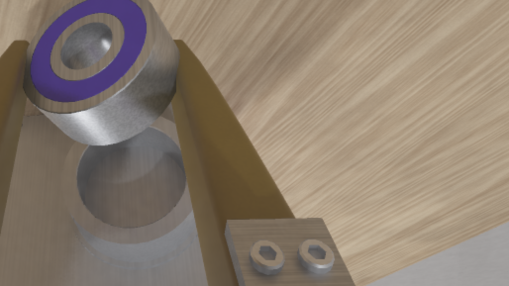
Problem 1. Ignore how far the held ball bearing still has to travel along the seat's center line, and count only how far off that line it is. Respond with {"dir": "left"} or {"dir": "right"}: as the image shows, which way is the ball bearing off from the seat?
{"dir": "right"}

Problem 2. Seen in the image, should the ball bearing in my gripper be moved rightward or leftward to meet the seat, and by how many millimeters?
Leftward, 2.0 mm

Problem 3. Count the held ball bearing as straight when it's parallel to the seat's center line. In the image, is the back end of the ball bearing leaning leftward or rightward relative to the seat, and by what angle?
Leftward, 18°

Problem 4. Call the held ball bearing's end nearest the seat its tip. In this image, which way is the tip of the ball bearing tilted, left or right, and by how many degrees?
Right, 18 degrees

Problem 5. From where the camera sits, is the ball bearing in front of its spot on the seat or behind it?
in front

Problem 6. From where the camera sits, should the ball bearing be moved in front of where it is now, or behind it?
behind

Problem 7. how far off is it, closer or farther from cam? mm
closer, 1.3 mm
